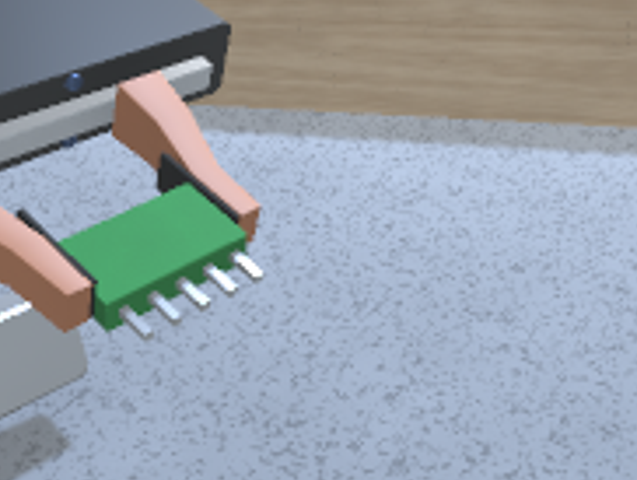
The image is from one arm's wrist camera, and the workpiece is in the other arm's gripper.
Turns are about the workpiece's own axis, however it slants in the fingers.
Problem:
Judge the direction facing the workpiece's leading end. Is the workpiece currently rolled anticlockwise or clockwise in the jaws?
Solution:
anticlockwise

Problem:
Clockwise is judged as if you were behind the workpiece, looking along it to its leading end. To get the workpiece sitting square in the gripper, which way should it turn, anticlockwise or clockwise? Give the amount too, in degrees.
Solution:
6.1° anticlockwise

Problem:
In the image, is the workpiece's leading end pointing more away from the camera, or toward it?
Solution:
toward

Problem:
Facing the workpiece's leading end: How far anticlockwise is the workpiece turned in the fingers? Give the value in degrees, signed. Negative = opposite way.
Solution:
6.1
